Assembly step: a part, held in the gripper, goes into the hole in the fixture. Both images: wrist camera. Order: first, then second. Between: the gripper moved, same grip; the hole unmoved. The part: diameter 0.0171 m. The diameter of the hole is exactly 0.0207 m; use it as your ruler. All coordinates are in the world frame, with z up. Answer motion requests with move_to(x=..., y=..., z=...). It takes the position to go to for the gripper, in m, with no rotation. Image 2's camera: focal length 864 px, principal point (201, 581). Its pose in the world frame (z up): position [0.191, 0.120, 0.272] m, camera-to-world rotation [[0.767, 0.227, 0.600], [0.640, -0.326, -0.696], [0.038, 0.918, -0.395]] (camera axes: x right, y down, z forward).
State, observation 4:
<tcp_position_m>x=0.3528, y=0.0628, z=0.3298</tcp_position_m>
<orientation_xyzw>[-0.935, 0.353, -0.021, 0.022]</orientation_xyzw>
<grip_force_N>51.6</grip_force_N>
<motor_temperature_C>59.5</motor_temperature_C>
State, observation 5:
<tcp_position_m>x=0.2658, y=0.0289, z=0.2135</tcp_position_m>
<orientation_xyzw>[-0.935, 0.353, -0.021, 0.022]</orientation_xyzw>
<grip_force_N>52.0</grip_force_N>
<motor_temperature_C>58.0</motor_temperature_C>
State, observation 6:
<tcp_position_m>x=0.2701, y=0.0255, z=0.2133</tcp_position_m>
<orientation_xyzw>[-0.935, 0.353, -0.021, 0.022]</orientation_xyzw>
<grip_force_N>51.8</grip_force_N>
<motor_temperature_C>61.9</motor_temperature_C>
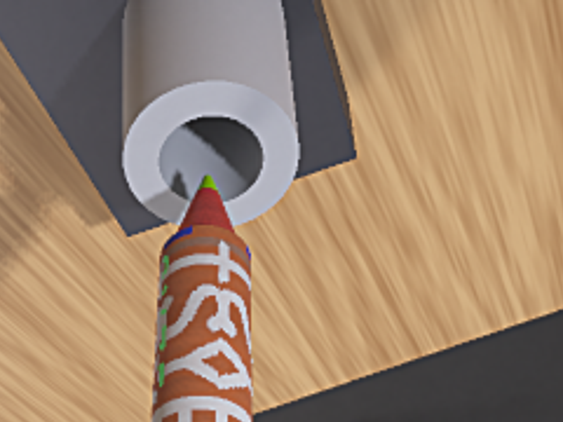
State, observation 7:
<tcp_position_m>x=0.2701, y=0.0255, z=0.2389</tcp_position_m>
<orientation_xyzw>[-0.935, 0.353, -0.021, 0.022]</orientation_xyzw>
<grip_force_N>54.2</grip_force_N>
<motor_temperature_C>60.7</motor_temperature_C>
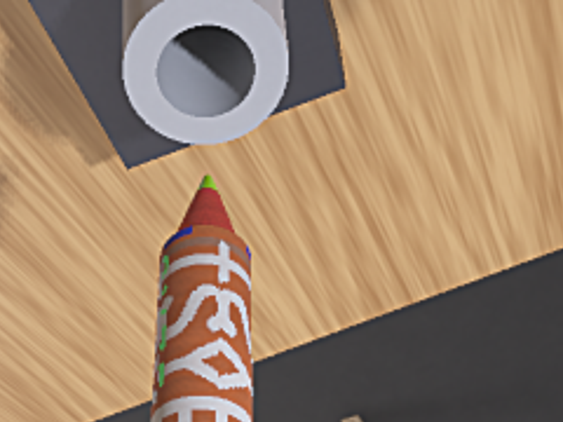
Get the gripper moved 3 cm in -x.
move_to(x=0.2401, y=0.0255, z=0.2389)

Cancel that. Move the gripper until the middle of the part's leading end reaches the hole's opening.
move_to(x=0.2699, y=0.0270, z=0.2106)

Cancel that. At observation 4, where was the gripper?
x=0.3528, y=0.0628, z=0.3298
